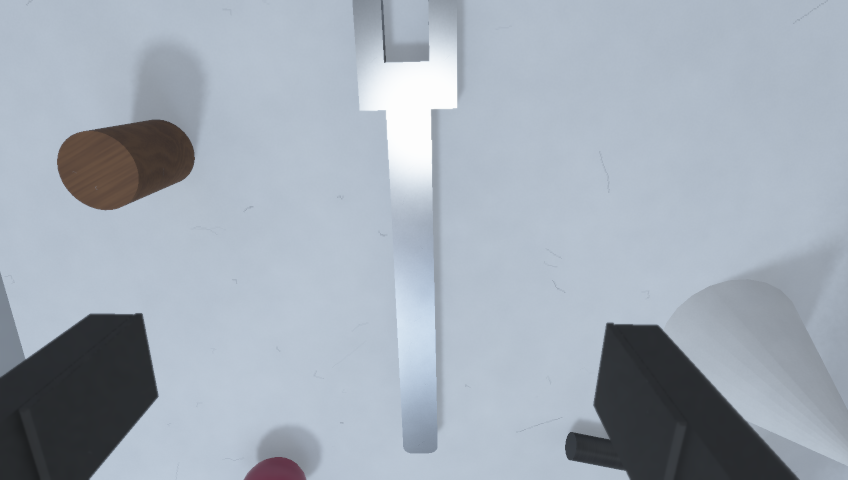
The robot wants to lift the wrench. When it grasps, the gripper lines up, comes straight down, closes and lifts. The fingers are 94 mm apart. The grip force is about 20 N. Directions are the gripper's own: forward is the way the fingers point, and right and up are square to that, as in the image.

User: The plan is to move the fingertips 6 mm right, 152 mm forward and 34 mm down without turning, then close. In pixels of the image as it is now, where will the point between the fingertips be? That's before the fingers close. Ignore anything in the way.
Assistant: (417, 254)

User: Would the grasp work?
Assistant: Yes.

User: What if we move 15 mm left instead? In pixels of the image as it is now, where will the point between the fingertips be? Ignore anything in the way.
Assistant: (302, 358)

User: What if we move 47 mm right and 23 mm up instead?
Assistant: (615, 261)

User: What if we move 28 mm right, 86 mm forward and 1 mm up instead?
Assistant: (472, 231)

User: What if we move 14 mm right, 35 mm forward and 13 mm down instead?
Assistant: (435, 330)

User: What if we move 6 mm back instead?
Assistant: (372, 376)
